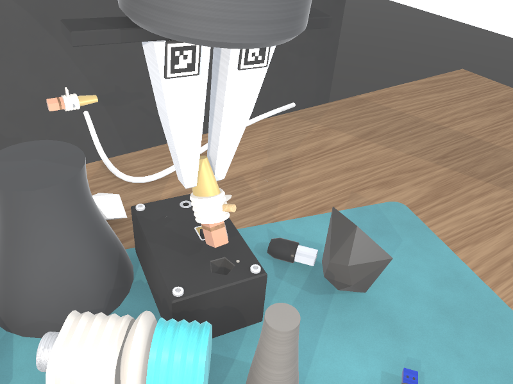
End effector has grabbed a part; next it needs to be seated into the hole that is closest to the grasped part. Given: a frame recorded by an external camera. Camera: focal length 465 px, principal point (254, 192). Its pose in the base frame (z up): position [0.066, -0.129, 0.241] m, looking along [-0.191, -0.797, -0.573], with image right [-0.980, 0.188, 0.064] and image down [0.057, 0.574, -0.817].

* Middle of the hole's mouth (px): (221, 266)
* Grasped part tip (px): (218, 241)
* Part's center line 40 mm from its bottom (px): (203, 180)
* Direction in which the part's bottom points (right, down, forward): [0.19, 0.91, 0.37]
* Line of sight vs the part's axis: 64 degrees
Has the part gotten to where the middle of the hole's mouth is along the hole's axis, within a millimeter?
No
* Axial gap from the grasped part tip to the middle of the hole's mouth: 13.1 mm
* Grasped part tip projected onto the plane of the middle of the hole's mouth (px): (218, 258)
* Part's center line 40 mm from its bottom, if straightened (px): (220, 186)
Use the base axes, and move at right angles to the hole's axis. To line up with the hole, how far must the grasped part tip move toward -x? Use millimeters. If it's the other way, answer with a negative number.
1.2
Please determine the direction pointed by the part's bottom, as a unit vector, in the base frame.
[-0.20, 0.27, -0.94]
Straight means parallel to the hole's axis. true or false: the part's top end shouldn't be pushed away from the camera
true
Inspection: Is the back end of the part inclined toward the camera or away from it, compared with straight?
The back end is inclined 14° away from the camera.
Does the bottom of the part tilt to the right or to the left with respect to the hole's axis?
Right
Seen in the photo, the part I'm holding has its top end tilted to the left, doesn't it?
Yes
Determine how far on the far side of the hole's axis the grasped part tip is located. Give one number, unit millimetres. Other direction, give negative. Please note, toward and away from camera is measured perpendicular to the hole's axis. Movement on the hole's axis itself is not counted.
7.0
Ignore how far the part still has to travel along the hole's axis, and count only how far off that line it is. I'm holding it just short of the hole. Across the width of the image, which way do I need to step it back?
To the right.
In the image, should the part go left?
No
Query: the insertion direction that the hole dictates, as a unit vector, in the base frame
[0.00, 0.00, -1.00]
